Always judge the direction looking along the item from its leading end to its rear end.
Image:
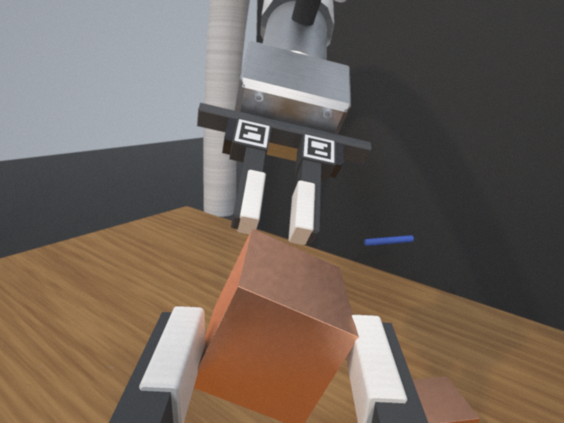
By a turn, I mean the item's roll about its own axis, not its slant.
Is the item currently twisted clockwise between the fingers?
no
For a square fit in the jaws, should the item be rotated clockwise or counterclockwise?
clockwise
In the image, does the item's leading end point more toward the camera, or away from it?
away
